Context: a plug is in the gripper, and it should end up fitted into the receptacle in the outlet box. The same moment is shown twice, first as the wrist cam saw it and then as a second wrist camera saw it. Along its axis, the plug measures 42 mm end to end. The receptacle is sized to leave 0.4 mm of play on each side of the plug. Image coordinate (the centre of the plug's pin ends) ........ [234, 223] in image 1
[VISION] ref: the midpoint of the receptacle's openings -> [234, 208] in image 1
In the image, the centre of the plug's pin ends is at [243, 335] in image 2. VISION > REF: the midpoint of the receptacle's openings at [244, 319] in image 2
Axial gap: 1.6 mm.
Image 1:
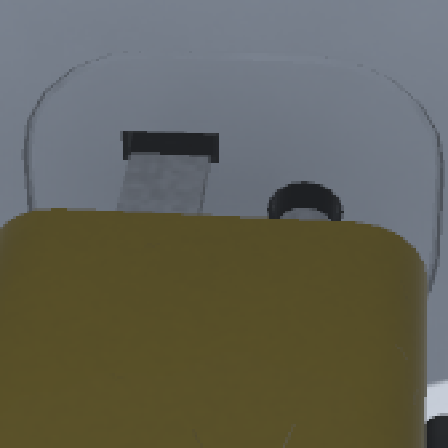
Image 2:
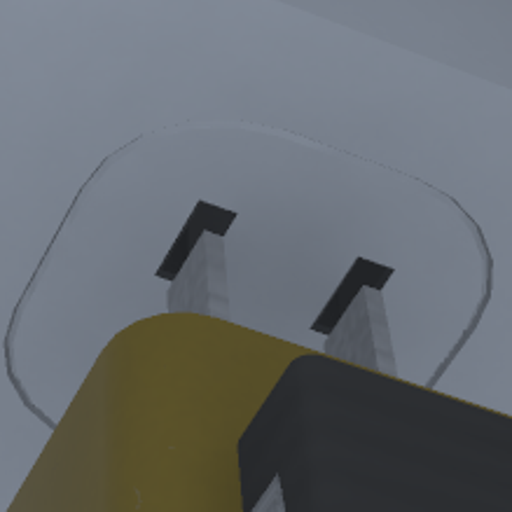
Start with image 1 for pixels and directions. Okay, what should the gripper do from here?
It's lined up and straight, so push it straight in.
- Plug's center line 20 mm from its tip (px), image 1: [204, 407]
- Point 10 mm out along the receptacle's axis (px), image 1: [222, 295]
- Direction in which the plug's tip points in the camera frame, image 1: [0.02, -0.46, 0.89]
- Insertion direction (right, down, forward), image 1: [0.01, -0.48, 0.88]
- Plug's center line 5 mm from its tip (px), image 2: [247, 385]
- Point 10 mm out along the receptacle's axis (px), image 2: [250, 421]
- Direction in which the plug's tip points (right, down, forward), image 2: [0.00, -0.49, 0.87]
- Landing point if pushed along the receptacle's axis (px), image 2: [242, 320]
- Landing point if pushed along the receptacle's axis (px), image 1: [236, 209]
